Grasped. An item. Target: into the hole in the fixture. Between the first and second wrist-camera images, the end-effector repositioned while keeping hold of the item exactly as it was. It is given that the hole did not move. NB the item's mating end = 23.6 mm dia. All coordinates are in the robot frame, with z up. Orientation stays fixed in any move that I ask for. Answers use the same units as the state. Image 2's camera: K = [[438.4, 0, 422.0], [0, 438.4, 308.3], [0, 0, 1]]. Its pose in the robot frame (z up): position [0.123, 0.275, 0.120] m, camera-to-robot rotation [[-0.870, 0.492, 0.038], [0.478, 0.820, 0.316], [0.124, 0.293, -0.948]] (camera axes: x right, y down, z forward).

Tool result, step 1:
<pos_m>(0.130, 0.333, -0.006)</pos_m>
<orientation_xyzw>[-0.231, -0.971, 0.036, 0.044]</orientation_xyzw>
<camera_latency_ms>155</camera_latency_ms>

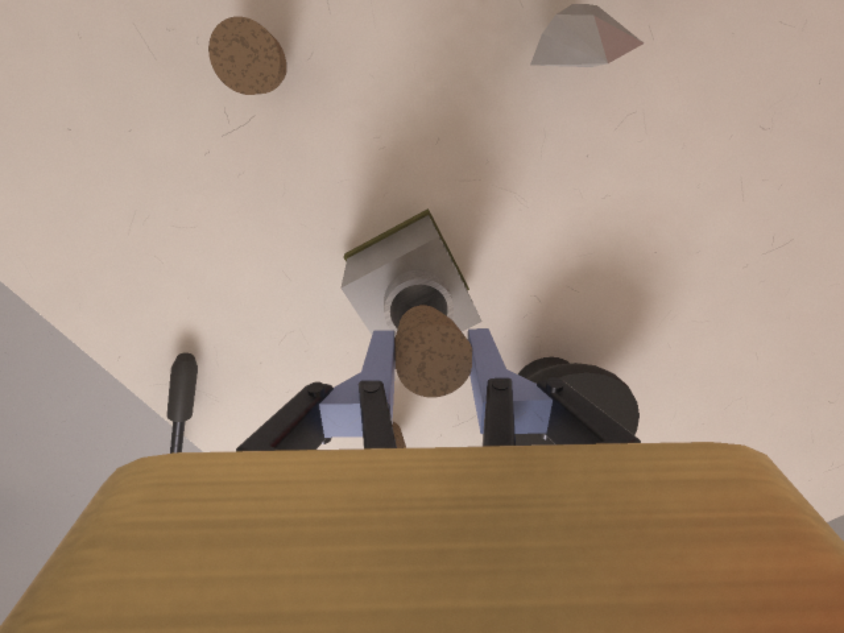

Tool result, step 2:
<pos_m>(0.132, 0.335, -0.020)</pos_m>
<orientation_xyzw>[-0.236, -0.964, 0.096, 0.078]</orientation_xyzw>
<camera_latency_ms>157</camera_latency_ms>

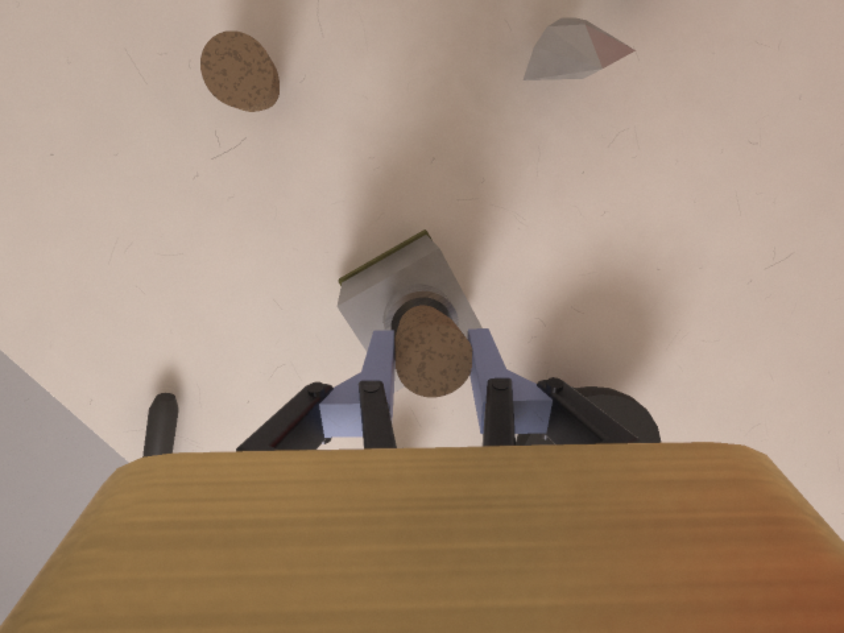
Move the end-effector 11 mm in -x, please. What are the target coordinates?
(0.121, 0.335, -0.020)
